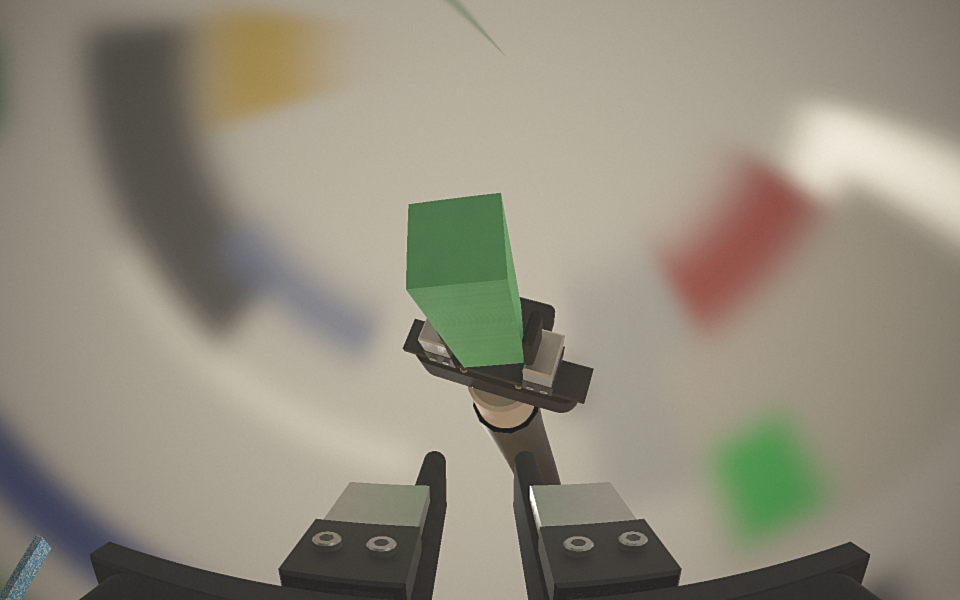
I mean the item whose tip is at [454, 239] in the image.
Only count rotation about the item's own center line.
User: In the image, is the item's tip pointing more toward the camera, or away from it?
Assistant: toward
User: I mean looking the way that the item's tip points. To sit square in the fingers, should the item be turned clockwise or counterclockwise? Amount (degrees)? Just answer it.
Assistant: counterclockwise, 21°
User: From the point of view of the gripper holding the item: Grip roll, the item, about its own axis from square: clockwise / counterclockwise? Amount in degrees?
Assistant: clockwise, 21°
